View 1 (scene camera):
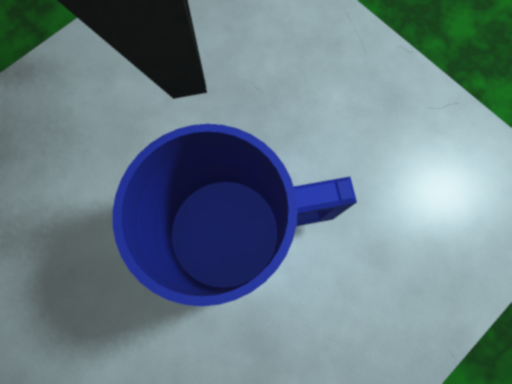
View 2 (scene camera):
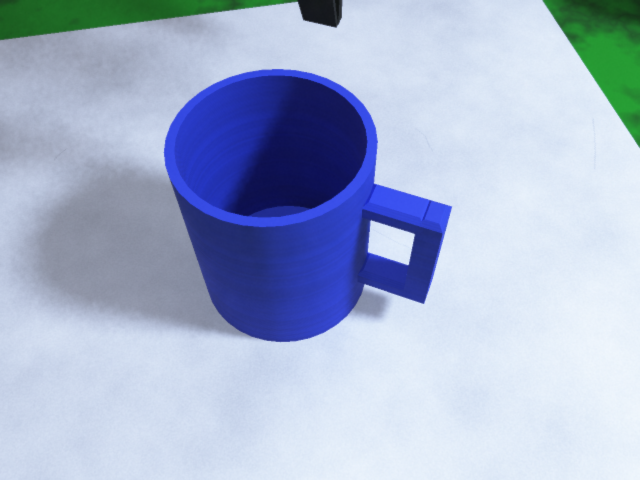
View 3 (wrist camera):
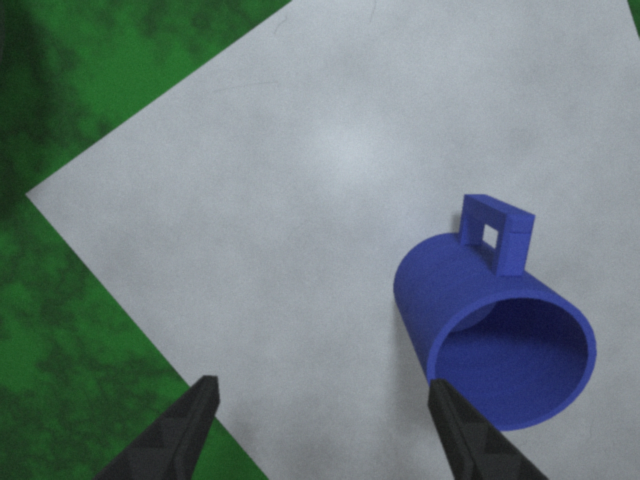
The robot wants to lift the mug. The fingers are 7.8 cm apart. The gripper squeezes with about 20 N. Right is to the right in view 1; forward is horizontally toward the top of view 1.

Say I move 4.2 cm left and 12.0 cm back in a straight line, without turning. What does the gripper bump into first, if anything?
Nothing
